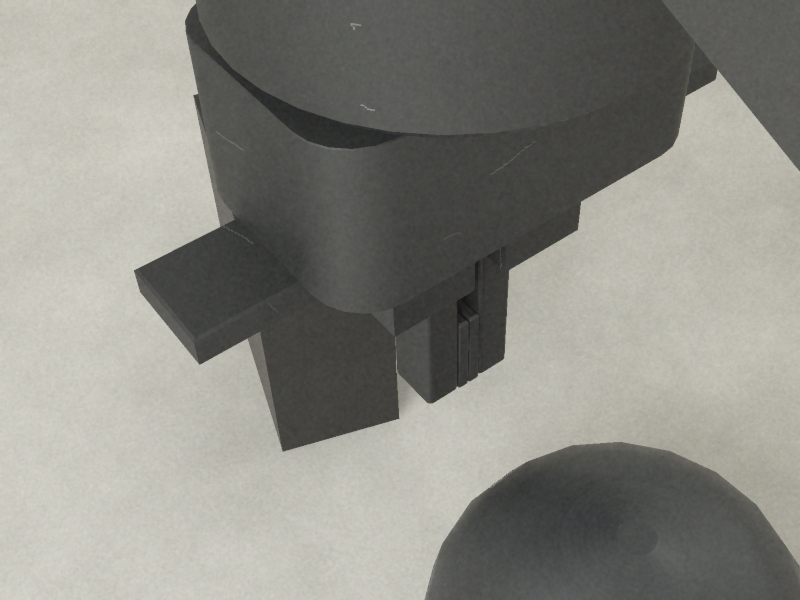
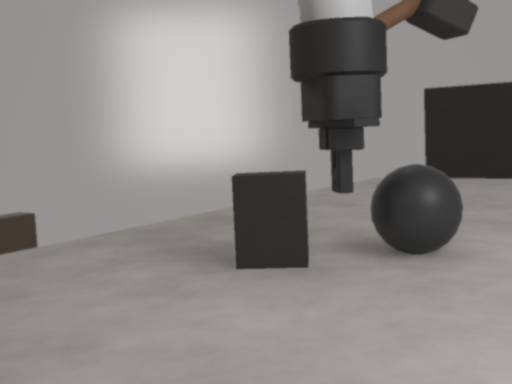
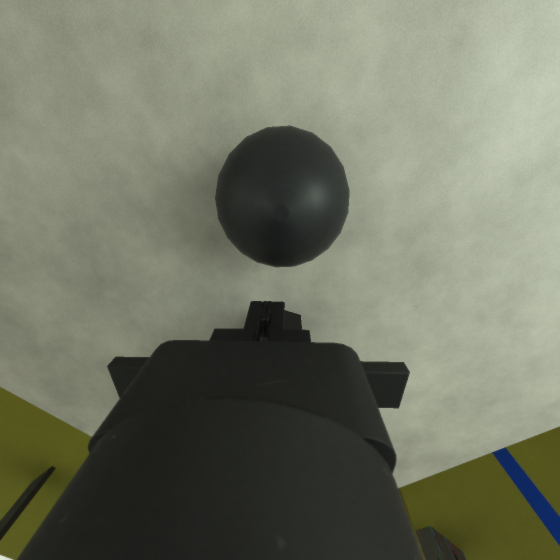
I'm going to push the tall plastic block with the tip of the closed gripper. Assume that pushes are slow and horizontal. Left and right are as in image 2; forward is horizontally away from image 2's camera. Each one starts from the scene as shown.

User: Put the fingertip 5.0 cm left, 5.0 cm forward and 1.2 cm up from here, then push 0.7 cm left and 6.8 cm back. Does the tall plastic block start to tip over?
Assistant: Yes.

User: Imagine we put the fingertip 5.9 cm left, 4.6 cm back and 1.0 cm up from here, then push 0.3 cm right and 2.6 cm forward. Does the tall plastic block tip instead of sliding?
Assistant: Yes
